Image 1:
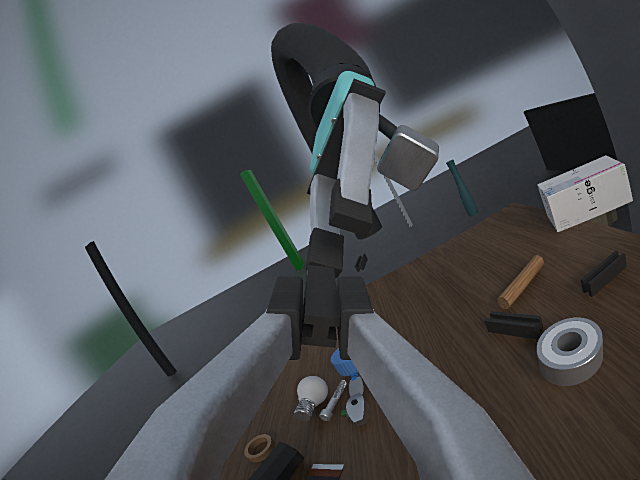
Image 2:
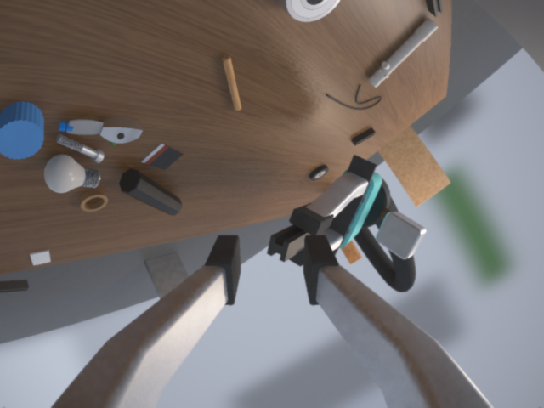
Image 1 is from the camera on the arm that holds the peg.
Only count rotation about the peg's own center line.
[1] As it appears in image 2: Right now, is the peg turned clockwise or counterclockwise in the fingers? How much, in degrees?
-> Counterclockwise, 7.5°
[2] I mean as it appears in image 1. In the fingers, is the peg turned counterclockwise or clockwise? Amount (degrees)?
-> Clockwise, 7.5°
